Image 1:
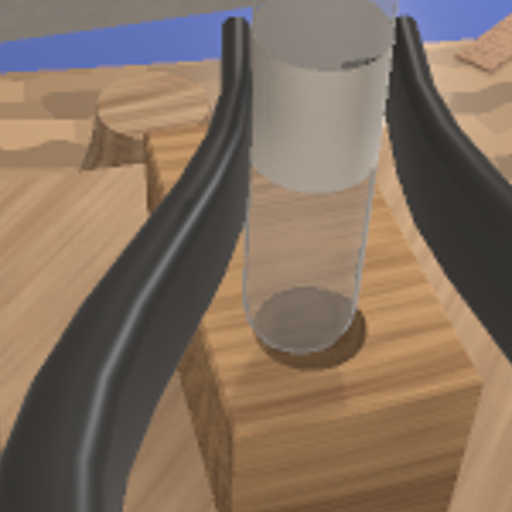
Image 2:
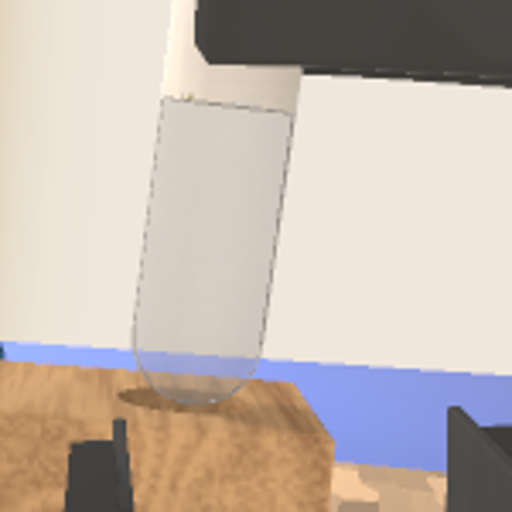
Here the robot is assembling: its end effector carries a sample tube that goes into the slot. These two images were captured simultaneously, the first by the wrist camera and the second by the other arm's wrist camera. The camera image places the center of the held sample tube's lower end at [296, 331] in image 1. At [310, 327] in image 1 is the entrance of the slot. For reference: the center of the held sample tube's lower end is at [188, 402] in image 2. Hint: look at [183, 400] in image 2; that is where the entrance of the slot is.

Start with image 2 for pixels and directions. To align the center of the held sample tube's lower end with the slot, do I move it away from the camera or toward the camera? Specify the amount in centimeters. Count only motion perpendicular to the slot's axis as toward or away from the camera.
away, 0.25 cm
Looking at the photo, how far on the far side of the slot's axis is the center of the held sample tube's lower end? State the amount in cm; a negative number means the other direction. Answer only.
-0.25
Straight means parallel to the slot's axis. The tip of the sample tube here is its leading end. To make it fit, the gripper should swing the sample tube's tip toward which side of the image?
Right
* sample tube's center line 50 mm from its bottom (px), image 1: [316, 113]
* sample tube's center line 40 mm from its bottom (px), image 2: [225, 129]
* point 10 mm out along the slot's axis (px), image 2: [189, 333]
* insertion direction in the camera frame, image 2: [-0.07, 0.99, 0.15]
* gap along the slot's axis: 0.02 cm
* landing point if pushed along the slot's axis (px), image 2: [188, 403]
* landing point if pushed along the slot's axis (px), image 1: [296, 332]
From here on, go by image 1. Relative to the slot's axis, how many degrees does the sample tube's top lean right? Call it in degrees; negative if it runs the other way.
+1
